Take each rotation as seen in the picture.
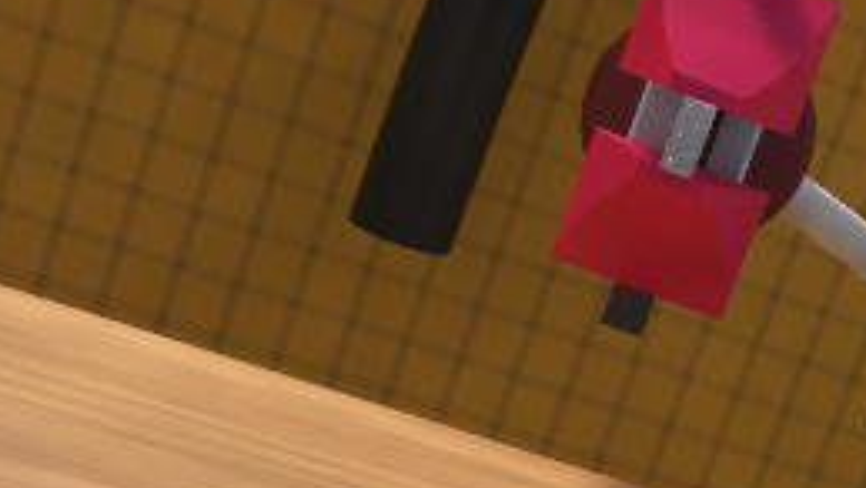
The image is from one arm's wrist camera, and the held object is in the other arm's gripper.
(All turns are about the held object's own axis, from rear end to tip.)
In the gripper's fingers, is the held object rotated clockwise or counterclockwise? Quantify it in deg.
0°
